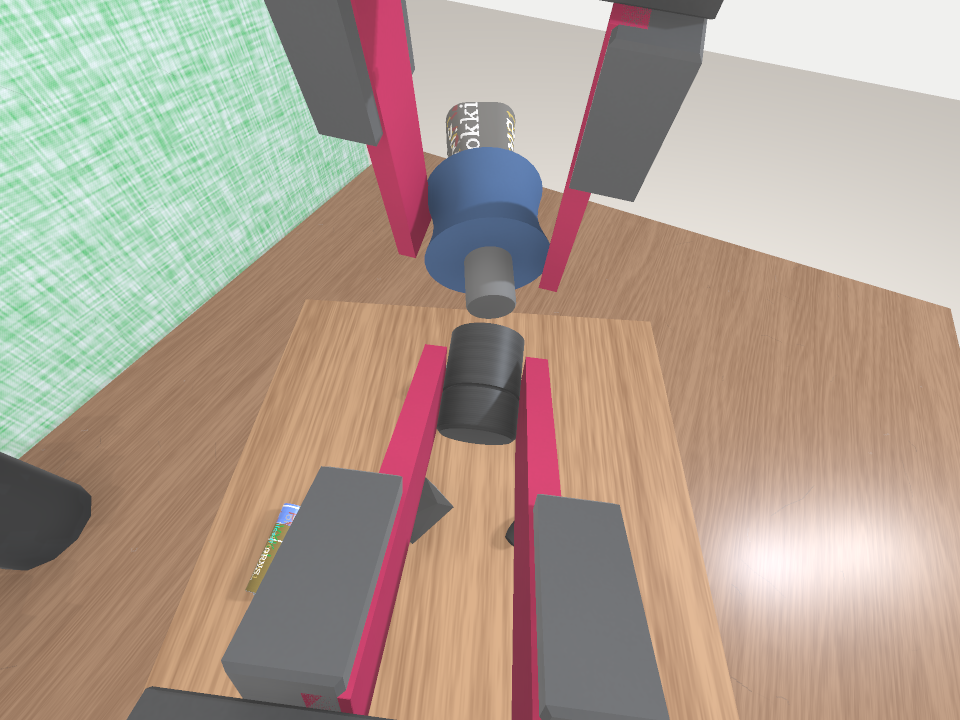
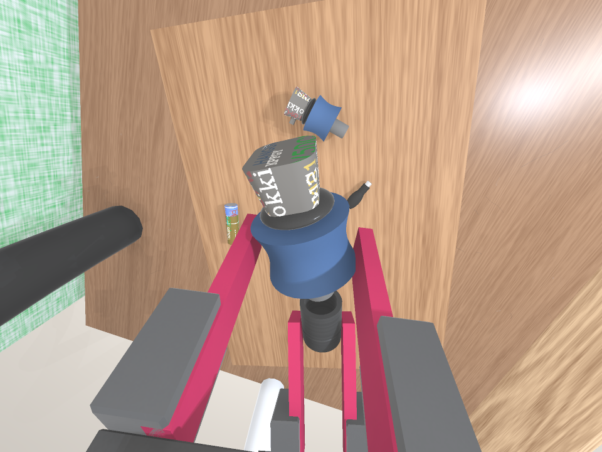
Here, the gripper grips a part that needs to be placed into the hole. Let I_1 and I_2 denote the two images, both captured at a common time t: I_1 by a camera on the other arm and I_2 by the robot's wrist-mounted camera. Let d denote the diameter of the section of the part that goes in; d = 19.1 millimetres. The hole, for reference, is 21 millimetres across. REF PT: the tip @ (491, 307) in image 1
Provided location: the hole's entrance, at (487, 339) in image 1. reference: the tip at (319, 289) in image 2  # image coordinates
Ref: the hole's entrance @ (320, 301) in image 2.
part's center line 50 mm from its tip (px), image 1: (484, 204)
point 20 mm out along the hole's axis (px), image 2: (320, 278)
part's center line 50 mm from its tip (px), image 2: (300, 220)
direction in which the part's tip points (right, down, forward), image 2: [0.23, 0.83, 0.51]
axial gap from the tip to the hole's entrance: 12.5 mm
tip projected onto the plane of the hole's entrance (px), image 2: (320, 303)
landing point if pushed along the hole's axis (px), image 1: (487, 337)

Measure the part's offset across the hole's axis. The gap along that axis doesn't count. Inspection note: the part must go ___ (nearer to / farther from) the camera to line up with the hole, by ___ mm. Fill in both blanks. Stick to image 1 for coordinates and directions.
Farther from, 2.0 mm

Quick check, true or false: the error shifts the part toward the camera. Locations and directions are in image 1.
True
